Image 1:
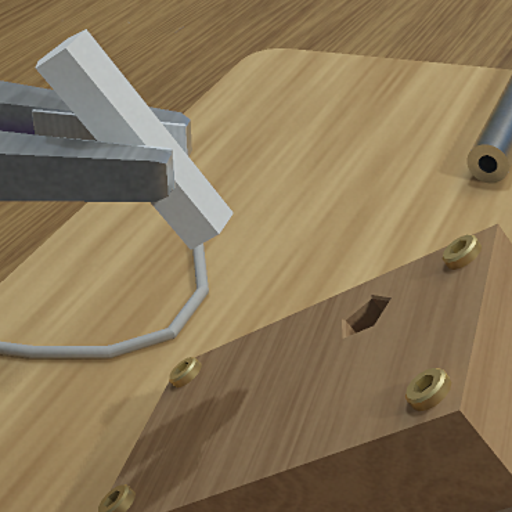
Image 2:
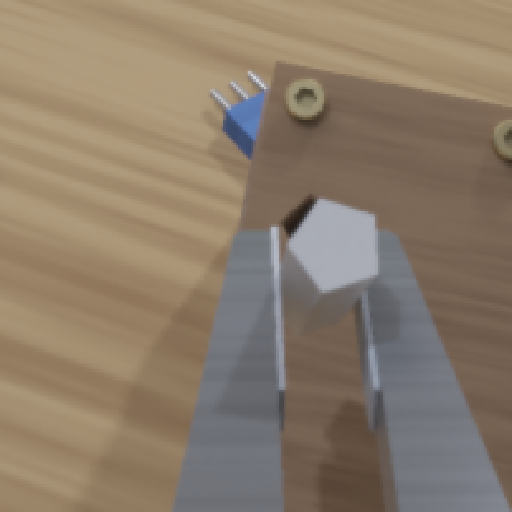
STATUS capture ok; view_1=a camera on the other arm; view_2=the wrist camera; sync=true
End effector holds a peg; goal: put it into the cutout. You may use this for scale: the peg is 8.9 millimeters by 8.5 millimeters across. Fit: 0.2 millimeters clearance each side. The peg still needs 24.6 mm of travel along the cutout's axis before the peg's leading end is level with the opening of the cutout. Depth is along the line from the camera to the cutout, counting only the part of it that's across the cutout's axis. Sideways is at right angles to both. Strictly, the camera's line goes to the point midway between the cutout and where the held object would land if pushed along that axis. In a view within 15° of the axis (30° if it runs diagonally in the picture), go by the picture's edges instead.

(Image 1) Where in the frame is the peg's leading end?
(209, 230)
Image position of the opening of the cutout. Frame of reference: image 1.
(364, 315)
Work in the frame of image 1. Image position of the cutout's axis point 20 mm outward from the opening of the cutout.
(288, 223)
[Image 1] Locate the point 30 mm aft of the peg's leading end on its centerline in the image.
(75, 68)
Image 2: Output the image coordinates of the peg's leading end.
(307, 299)
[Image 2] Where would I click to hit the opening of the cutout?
(315, 230)
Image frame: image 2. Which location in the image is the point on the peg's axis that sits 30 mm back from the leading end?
(333, 251)
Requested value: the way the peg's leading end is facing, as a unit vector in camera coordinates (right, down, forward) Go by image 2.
[-0.03, 0.37, 0.93]
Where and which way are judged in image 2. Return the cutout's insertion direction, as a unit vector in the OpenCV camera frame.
[-0.02, 0.33, 0.94]
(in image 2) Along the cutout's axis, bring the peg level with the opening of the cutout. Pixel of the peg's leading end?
(295, 319)
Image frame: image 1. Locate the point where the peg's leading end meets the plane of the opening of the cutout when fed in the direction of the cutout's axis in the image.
(304, 338)
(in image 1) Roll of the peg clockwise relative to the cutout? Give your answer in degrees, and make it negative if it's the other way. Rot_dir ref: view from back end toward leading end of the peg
-11.4
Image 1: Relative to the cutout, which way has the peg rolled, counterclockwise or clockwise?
Counterclockwise
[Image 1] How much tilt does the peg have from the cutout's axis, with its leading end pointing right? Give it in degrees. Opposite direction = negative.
-1.8
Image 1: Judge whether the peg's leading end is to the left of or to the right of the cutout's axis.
Left
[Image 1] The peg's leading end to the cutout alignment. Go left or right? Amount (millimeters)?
Right, 10 mm
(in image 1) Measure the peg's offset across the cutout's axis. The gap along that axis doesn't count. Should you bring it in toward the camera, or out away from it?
In toward the camera
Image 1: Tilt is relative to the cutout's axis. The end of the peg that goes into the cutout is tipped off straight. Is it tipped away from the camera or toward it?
away
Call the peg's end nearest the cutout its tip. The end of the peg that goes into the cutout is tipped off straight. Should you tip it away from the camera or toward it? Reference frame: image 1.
toward
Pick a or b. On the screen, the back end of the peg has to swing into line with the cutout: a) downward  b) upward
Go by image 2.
a
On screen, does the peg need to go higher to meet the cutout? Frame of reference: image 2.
Yes
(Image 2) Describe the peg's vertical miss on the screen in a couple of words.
Too far down
